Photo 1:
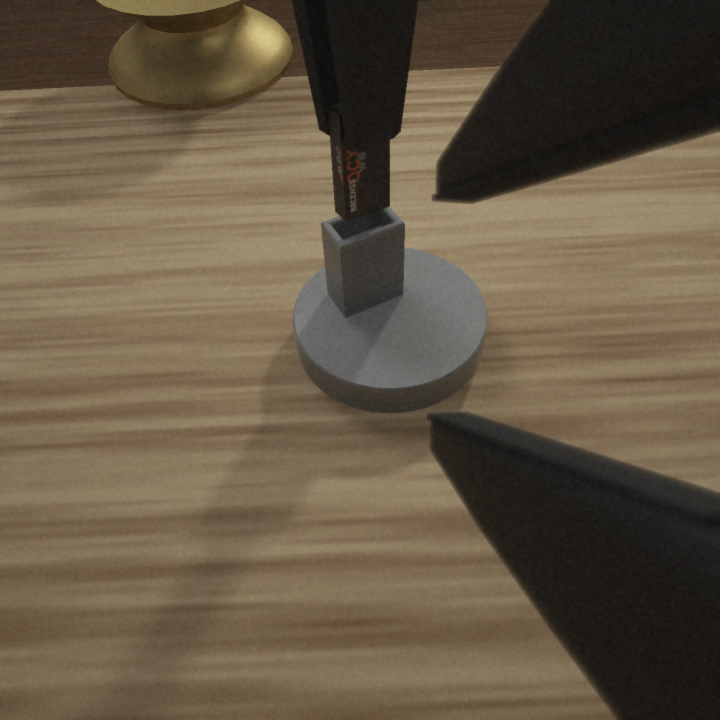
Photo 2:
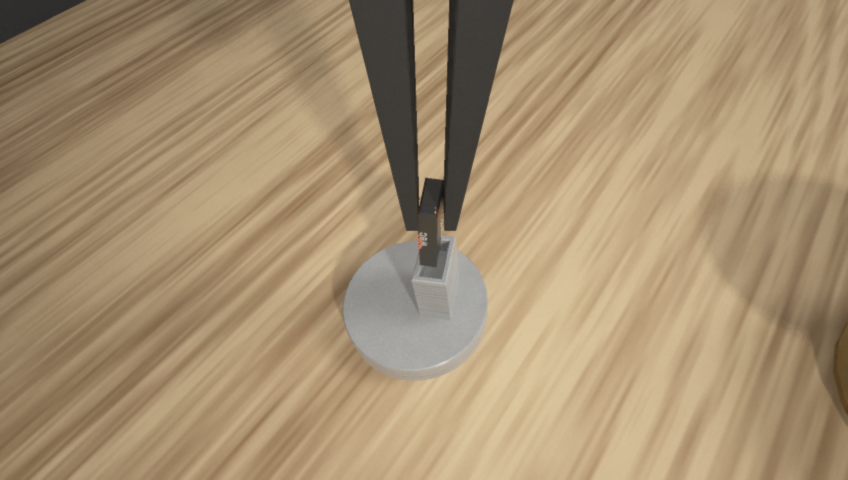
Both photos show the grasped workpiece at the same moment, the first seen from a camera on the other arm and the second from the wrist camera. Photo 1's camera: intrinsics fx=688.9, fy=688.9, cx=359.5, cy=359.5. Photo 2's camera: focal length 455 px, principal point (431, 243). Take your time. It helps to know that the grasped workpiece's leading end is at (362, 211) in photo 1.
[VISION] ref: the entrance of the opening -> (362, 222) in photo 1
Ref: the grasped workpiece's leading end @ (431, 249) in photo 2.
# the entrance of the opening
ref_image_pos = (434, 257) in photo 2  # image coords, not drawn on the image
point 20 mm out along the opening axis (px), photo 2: (429, 226)
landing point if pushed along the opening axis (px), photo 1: (363, 223)
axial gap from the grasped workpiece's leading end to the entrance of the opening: 5 mm
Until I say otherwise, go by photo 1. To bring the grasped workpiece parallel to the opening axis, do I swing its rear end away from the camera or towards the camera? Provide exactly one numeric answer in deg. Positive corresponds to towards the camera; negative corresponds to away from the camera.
+6.6
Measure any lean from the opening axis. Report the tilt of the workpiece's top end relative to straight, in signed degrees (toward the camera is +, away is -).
-6.6°
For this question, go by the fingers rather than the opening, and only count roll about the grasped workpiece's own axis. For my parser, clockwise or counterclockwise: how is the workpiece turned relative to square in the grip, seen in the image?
clockwise
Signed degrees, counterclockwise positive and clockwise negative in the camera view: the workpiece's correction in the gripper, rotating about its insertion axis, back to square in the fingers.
8.9°
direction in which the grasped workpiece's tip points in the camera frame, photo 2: [0.00, 0.52, 0.86]
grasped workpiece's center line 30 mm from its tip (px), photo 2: (431, 202)
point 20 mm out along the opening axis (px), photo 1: (360, 167)
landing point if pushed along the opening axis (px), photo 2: (432, 256)
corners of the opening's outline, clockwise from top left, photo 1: (330, 223), (381, 205), (394, 220), (343, 239)
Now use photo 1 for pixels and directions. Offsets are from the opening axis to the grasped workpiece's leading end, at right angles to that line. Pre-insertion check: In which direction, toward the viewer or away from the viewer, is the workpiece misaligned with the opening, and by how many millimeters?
Toward the viewer, 1 mm
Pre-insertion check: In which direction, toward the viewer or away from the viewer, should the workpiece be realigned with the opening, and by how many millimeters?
Away from the viewer, 1 mm
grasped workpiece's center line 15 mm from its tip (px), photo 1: (361, 165)
